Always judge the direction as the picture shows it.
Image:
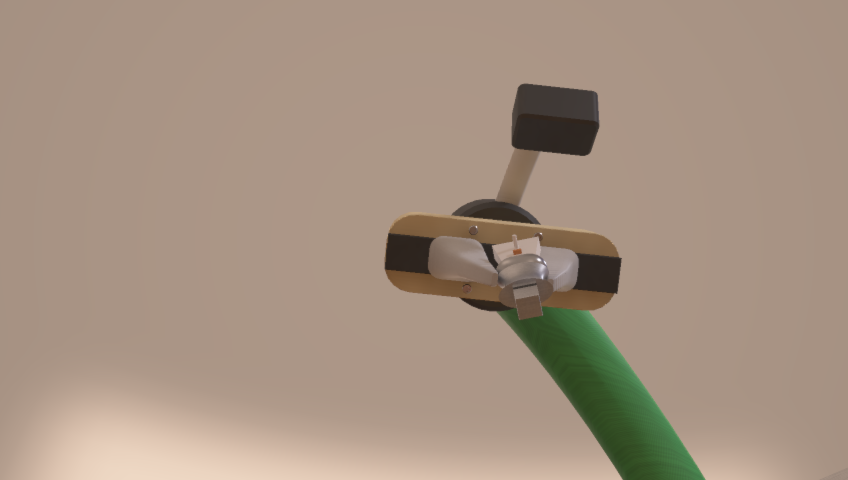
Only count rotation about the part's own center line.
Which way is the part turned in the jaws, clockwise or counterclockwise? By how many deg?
19 degrees counterclockwise
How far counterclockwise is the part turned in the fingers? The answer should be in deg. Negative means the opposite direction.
+19
